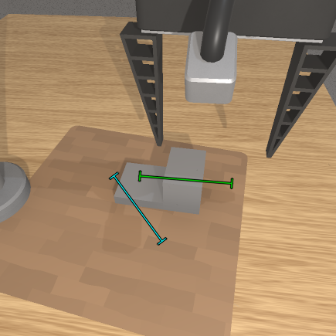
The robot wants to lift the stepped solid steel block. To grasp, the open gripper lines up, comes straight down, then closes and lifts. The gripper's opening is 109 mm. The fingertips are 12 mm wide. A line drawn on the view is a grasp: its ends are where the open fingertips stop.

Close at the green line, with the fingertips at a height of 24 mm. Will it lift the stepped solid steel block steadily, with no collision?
Yes.
